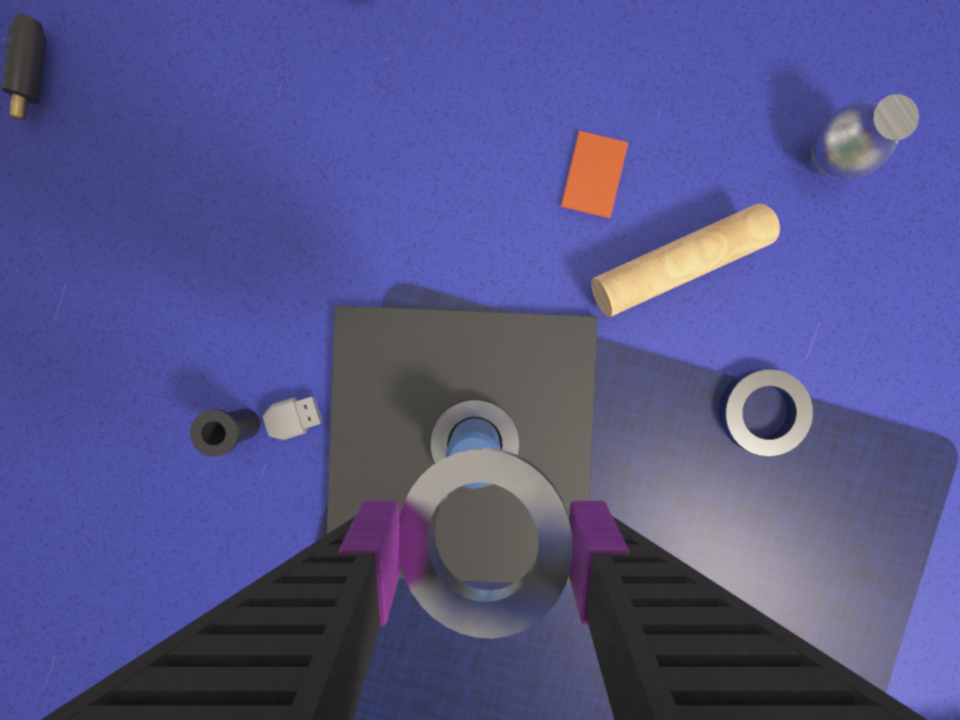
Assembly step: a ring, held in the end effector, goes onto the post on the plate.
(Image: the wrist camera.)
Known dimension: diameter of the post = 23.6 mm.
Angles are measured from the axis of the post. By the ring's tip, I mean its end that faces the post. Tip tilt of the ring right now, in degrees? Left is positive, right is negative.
-10°

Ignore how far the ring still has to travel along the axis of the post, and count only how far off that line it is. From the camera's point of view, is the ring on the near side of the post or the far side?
The far side.

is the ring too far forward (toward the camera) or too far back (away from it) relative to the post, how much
too far back, 1.2 mm

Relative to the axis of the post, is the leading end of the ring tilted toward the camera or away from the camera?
Away

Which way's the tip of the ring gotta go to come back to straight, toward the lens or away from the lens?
Toward
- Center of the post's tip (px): (473, 461)
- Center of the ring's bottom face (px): (486, 533)
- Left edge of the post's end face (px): (449, 460)
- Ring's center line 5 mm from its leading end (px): (482, 538)
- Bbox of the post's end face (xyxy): [449, 437, 497, 485]
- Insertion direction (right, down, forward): [0.00, -0.02, 1.00]
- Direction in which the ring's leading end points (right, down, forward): [0.17, 0.15, 0.97]
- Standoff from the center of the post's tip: 63.0 mm
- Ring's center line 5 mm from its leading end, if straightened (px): (486, 542)
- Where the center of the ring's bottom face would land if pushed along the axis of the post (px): (485, 464)
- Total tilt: 14°
